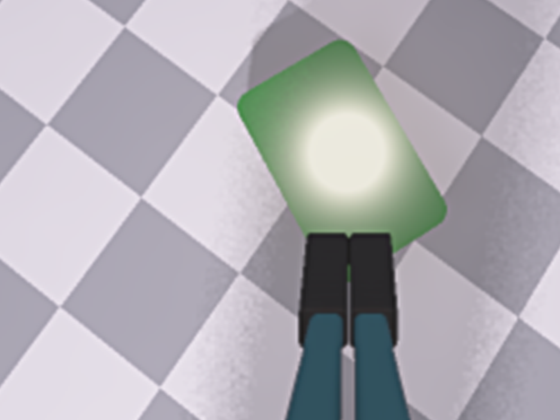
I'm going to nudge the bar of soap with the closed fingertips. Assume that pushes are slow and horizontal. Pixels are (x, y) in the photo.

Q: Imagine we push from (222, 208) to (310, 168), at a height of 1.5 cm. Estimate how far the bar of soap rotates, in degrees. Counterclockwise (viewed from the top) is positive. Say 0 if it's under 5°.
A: 0
